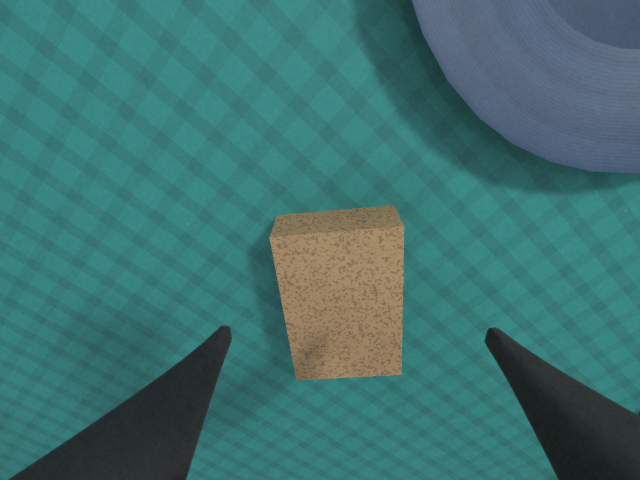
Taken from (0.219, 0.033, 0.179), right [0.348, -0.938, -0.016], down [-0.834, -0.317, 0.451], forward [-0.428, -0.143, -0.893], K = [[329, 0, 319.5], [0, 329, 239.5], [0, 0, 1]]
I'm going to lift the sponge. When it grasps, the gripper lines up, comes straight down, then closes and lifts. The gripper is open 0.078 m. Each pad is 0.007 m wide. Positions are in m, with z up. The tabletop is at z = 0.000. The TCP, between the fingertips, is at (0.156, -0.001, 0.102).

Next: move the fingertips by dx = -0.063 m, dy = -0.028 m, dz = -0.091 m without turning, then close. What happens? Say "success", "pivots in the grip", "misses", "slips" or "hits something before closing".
success

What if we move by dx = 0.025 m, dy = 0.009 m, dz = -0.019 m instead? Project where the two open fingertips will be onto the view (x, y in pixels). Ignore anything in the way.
(237, 229) and (481, 230)

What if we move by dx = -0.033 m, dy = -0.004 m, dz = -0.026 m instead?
(237, 347) and (422, 349)
